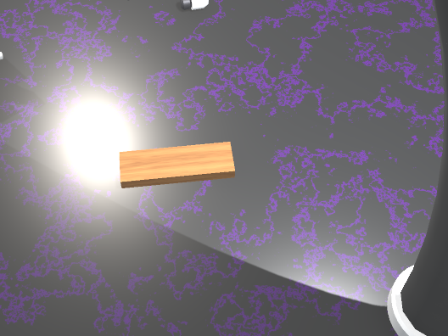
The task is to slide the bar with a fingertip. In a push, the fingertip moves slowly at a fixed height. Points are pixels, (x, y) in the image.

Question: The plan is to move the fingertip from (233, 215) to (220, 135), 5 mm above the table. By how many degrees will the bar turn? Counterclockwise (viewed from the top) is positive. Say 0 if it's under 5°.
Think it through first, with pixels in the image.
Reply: In the image, it goes mostly up.
The center of mass is at (176, 164).
The push's line passes right of the center of mass.
Pushing up, right of the center of mass, turns it counterclockwise.
Answer: 42
